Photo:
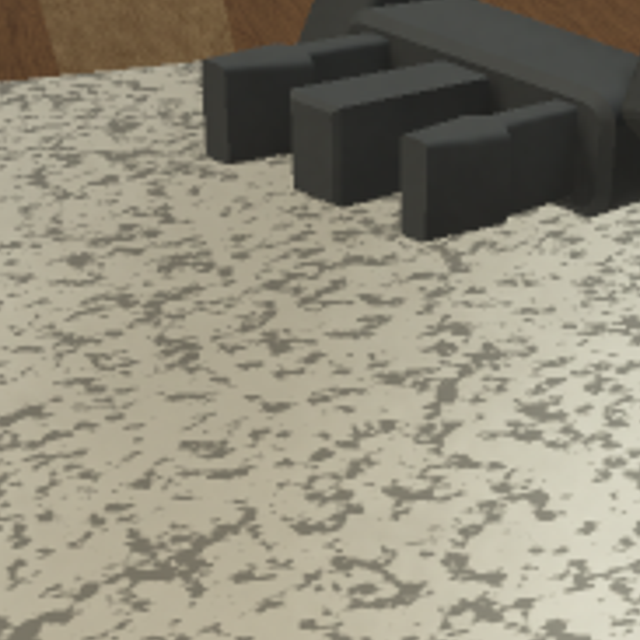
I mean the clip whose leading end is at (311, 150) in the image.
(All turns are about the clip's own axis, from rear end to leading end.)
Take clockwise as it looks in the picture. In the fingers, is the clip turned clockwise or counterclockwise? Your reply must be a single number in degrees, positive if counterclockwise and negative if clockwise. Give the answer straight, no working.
-10

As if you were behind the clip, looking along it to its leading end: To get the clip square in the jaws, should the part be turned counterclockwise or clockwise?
Clockwise

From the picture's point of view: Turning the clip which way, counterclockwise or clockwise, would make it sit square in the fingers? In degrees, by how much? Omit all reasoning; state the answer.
Counterclockwise, 10°
